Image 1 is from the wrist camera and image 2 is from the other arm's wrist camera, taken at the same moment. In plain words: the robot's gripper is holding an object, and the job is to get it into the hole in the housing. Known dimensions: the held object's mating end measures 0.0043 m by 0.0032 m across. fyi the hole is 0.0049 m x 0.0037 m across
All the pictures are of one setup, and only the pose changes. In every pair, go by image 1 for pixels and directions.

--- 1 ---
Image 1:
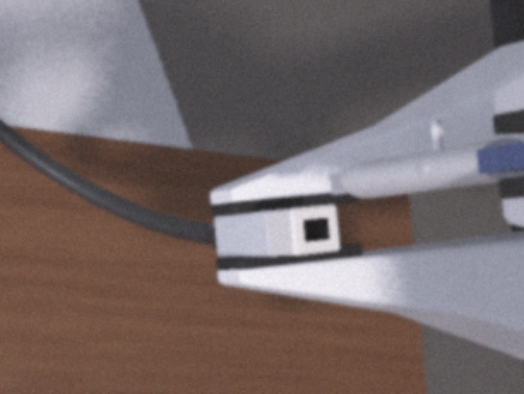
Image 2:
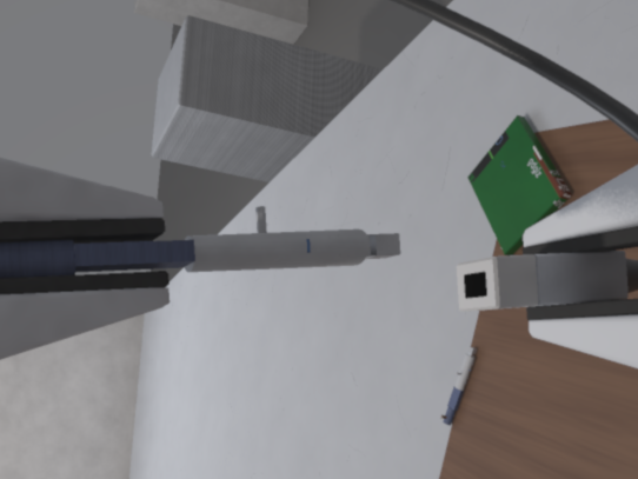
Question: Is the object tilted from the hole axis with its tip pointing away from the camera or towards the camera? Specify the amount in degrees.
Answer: Away, 2.5°

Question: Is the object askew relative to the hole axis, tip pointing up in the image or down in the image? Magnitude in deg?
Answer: Down, 0.3°
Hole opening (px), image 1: (316, 229)
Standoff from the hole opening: 11.5 mm

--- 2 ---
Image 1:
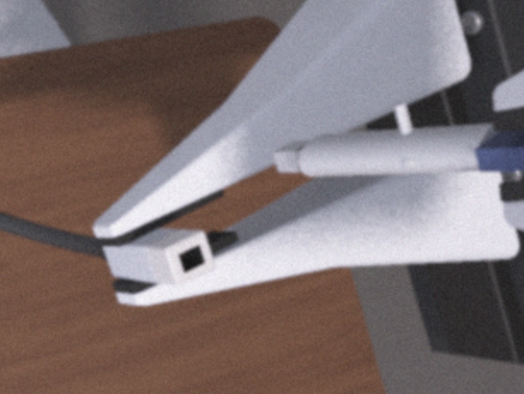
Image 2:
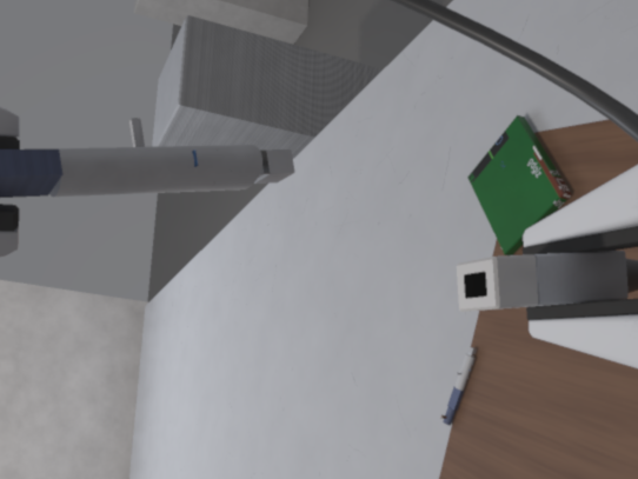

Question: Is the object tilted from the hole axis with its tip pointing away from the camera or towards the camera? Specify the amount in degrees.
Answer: Towards, 9.8°

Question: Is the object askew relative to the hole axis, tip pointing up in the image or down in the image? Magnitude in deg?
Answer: Down, 0.2°
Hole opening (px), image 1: (191, 258)
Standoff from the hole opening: 30.3 mm

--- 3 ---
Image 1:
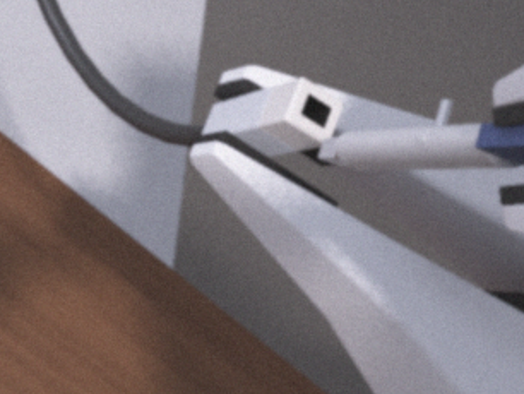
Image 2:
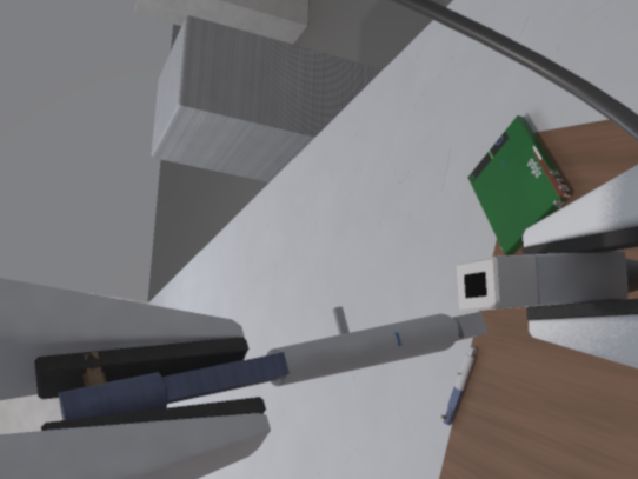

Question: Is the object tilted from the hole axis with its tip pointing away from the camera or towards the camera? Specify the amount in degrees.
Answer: Away, 3.9°

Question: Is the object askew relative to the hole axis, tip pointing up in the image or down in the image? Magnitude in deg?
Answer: Up, 5.1°
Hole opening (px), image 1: (316, 111)
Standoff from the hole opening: 3.0 mm

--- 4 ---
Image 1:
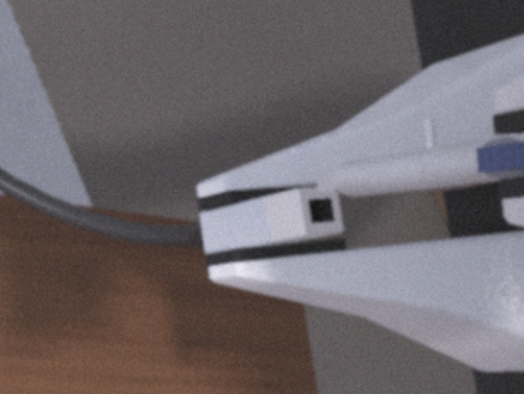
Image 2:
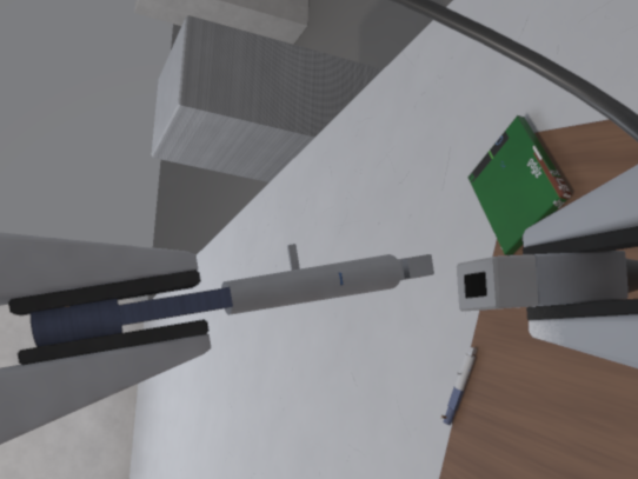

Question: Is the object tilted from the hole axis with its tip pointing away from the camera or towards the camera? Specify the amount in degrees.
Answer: Away, 8.6°

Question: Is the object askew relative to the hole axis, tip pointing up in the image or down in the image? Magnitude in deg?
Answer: Up, 4.4°
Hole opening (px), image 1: (321, 210)
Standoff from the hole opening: 5.6 mm

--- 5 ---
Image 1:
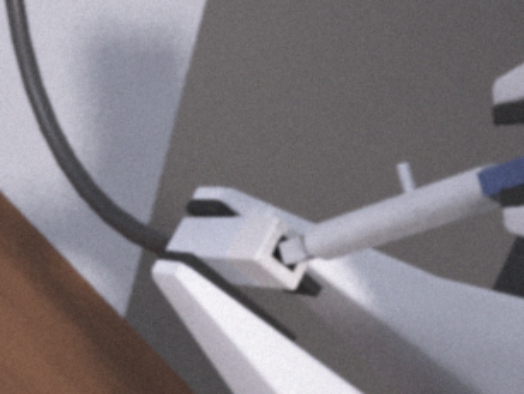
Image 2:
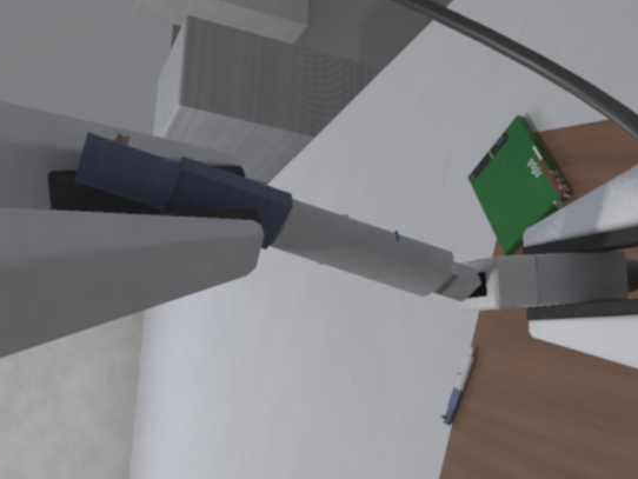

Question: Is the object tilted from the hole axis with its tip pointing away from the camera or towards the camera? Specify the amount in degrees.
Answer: Towards, 8.9°

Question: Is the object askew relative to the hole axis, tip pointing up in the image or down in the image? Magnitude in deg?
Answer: Down, 17.1°
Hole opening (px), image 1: (287, 253)
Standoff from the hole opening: 0.9 mm

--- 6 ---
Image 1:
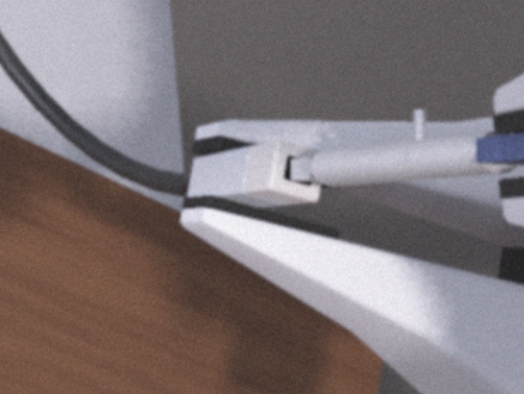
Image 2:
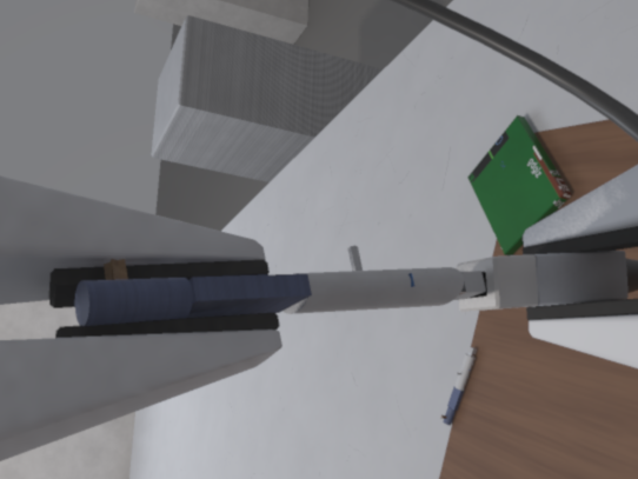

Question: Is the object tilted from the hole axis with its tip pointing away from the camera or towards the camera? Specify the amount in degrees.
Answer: Towards, 7.5°

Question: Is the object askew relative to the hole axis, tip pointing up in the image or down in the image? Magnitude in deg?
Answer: Up, 2.7°
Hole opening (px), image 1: (299, 170)
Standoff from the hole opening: 0.5 mm
